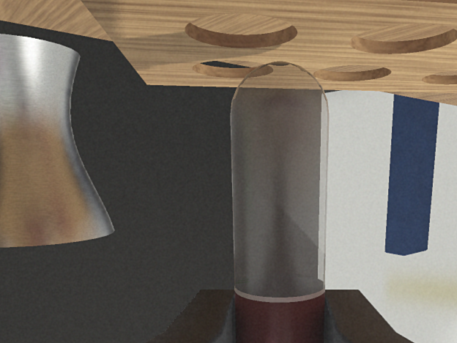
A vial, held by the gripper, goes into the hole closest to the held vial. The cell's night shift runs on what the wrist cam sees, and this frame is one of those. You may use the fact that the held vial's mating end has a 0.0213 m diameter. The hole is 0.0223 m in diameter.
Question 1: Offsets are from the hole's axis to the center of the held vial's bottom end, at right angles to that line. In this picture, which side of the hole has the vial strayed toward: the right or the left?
It has strayed toward the right.

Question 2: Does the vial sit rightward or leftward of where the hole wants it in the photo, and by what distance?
Rightward, 7.7 mm

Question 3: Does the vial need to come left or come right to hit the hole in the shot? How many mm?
Left, 7.7 mm

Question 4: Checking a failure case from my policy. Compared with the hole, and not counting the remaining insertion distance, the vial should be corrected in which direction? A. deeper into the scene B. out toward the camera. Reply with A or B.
B
